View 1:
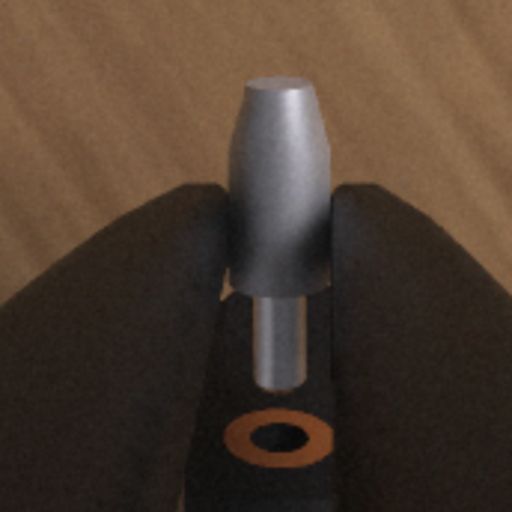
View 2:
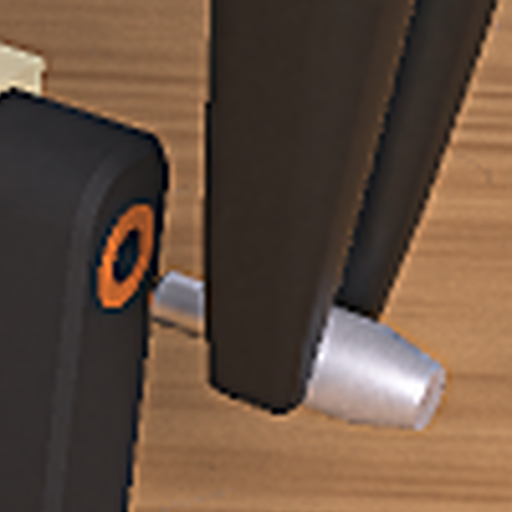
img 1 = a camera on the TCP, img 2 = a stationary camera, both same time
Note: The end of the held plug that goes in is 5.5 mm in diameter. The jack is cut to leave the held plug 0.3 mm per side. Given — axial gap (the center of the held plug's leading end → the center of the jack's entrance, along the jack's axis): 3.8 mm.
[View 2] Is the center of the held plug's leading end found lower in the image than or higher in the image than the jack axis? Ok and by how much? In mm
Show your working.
Leading end at (156, 294), jack at (126, 256)
Gap along the axis ≈ 3.8 mm
Pushed straight in, it lands at (125, 282)
Its miss has a component of 25.6 px down in the image
Scale that way ≈ 9.74 px/mm
Offset = 25.6 / 9.74 = 2.6 mm
Answer: lower, 2.6 mm

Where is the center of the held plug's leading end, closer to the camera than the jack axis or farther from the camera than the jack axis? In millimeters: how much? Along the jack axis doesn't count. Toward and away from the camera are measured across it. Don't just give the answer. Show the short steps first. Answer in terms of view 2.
View 2: leading end at (156, 294), jack at (126, 256)
View 1: leading end at (279, 385), jack at (279, 437)
Let g be the gap along the axis, d the offset away from view 2's camera, and s the offset downward in view 2
s ≈ 2.6 mm
In view 2 it looks 4.2 mm out along the axis: 0.92 g + 0.4 d = 4.2
In view 1 it looks -0.2 mm across the axis (right is positive): -0.86 d + 0.51 s = -0.2
Solving: g = 3.8 mm, d = 1.8 mm
Answer: farther, 1.8 mm

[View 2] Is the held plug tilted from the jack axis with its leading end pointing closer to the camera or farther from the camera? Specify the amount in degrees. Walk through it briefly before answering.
If it were straight, the held plug would be seen about 67° from end-on
It's seen about 70° from end-on
Its back end leans 70 - 67 = 3° farther from the camera, so its leading end points closer to the camera
Answer: closer, 3 degrees
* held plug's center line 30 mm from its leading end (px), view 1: (279, 96)
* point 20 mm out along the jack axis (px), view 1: (287, 244)
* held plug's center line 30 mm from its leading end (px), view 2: (418, 394)
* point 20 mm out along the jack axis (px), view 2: (297, 316)
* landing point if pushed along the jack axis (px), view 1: (278, 421)
